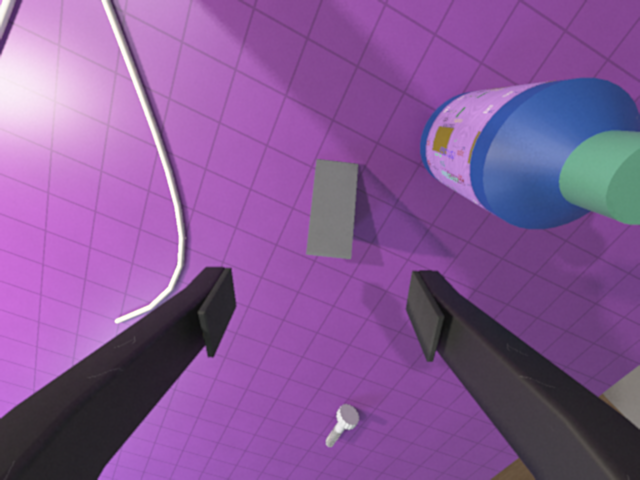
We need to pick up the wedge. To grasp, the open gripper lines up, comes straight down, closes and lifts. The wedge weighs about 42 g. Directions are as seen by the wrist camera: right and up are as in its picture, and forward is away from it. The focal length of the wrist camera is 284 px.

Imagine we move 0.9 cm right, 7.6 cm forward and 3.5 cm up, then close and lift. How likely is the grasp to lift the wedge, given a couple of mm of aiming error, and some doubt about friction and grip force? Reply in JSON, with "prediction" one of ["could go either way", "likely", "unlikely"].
{"prediction": "could go either way"}

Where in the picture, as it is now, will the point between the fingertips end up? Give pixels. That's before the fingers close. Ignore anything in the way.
(333, 220)

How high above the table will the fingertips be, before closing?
3.5 cm
